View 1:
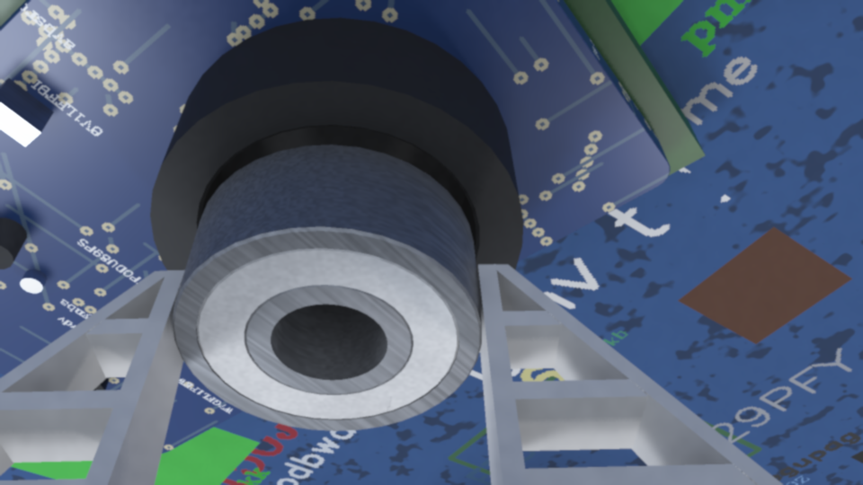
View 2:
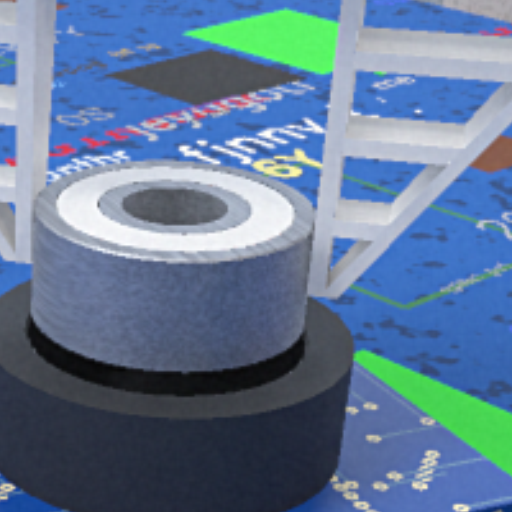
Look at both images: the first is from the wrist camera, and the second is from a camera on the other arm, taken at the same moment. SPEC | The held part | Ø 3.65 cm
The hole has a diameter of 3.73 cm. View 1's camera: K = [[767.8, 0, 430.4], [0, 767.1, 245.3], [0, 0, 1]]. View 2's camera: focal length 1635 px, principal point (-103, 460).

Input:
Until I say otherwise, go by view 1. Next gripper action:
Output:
It's lined up and straight, so guide it straight in.
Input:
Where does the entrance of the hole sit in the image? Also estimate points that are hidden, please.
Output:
(340, 243)
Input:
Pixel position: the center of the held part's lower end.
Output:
(337, 257)
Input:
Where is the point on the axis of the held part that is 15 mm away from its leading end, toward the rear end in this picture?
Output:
(329, 343)
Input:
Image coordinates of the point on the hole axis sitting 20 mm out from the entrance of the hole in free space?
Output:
(329, 357)
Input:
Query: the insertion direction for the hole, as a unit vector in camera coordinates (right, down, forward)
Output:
[-0.02, -0.67, 0.74]
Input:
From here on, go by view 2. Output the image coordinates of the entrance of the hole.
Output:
(165, 331)
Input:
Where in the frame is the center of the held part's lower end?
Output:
(166, 311)
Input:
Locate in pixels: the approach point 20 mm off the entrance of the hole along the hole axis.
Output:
(176, 192)
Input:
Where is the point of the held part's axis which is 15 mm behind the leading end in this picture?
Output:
(174, 206)
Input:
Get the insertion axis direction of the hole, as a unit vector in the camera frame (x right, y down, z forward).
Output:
[0.01, 0.87, 0.49]
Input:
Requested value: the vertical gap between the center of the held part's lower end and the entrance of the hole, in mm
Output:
3.0 mm
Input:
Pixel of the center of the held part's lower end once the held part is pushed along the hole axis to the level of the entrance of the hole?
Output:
(164, 331)
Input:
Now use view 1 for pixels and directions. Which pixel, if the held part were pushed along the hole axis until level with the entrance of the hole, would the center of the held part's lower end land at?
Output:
(339, 242)
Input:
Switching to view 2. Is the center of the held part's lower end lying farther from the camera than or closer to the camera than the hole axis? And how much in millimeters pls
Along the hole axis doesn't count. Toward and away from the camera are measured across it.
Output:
Farther, 0.1 mm
